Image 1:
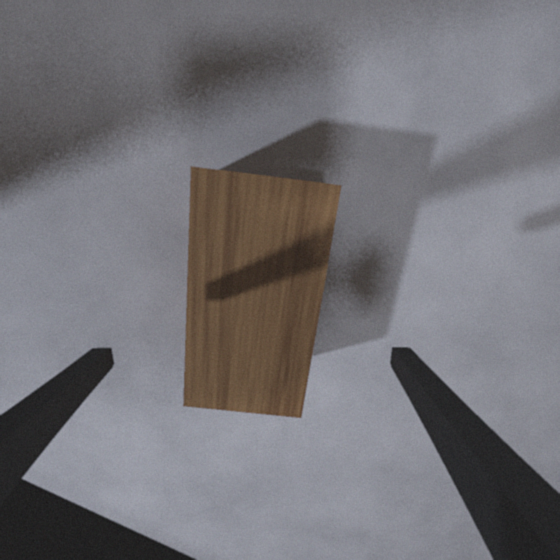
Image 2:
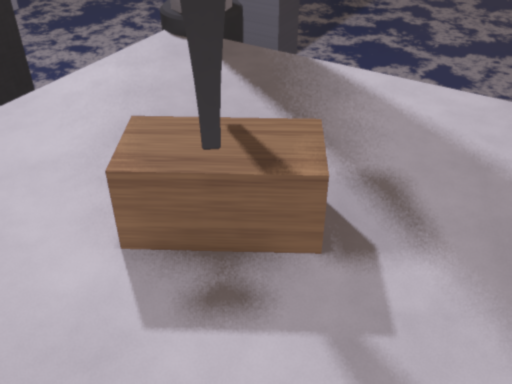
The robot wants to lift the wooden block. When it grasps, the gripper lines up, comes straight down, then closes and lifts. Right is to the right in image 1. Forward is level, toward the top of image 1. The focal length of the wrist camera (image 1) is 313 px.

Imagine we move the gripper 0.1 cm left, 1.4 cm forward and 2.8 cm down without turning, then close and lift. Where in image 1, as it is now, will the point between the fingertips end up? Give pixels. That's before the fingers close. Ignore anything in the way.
(254, 290)

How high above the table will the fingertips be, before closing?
5.1 cm

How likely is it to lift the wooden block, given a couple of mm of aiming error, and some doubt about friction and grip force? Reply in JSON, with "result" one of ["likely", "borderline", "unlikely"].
{"result": "borderline"}

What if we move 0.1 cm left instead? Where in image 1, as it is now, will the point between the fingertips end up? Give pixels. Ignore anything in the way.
(247, 355)

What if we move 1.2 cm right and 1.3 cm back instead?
(287, 387)

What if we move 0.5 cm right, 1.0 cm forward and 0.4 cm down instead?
(265, 323)

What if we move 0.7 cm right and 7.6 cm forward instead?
(269, 106)

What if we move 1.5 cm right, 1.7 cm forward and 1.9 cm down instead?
(293, 289)

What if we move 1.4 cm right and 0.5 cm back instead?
(292, 367)

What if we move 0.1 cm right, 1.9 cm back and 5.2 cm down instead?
(264, 334)

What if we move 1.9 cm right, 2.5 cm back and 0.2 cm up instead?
(306, 418)
